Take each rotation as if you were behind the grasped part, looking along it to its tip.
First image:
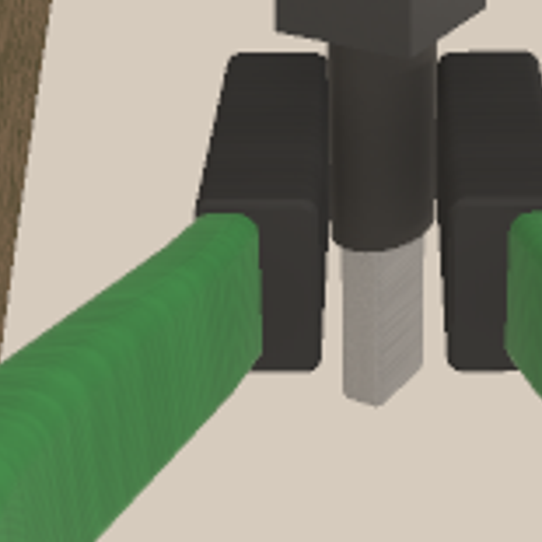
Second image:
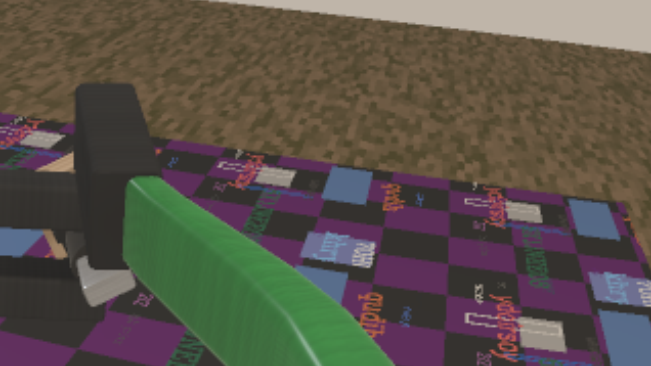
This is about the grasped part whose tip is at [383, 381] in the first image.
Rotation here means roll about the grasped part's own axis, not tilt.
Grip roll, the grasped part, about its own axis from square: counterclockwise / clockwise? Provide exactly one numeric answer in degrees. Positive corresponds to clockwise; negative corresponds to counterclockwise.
30
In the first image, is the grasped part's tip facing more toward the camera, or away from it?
away
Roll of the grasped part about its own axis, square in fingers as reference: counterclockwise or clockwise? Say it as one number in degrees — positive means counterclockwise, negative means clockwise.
-30
